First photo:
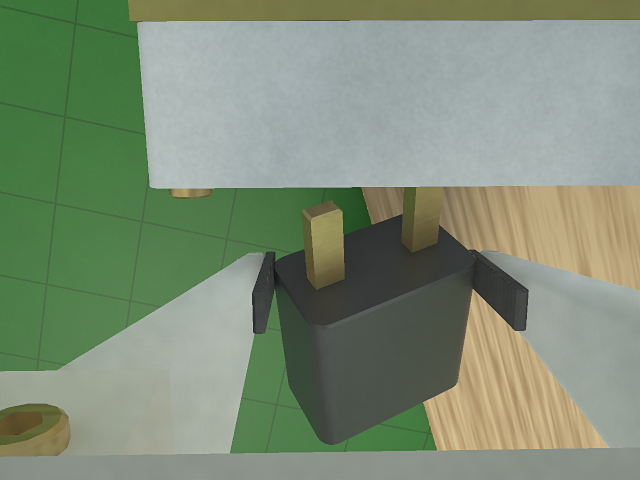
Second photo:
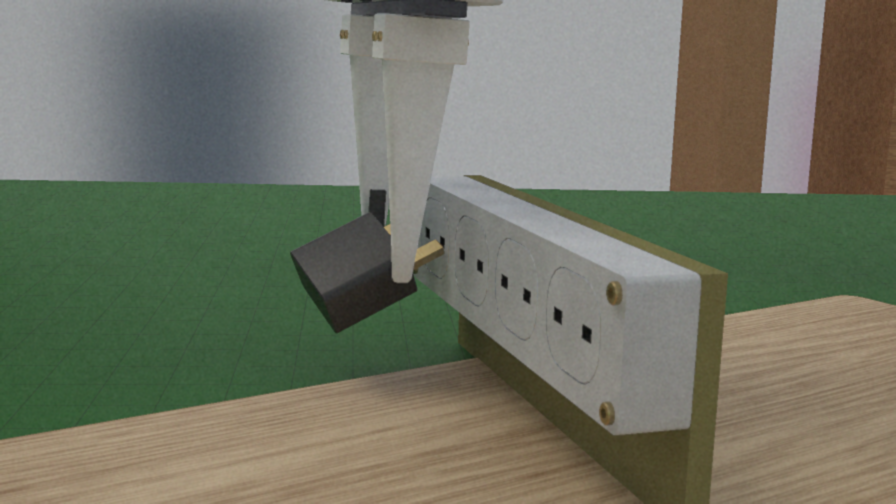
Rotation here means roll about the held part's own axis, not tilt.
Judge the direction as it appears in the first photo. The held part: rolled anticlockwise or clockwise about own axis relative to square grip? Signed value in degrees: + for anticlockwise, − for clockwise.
+26
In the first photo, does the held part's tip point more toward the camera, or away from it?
Toward
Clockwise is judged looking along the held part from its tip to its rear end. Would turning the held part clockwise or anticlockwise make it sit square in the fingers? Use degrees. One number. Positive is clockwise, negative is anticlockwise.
+26
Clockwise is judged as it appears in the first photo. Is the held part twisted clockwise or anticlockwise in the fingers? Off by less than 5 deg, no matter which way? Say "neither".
Anticlockwise
